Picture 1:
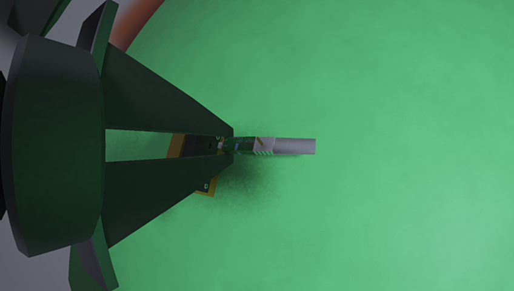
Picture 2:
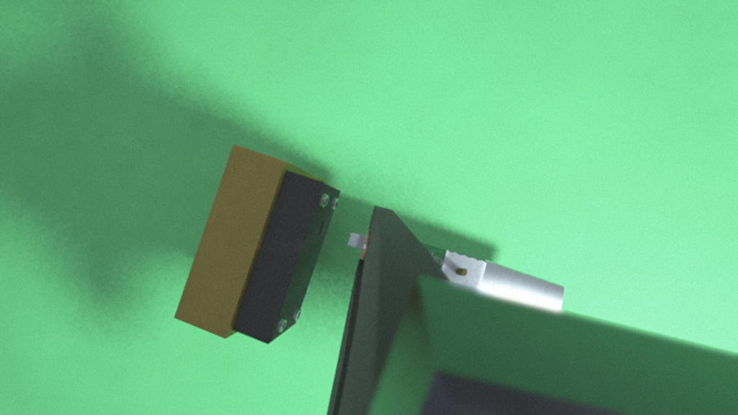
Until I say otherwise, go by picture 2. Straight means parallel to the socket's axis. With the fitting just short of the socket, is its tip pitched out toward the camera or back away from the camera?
Out toward the camera
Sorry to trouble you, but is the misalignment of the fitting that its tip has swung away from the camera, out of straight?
No
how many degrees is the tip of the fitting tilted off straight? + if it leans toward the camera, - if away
+6°
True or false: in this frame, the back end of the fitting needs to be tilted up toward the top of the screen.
False
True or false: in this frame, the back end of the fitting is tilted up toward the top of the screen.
True
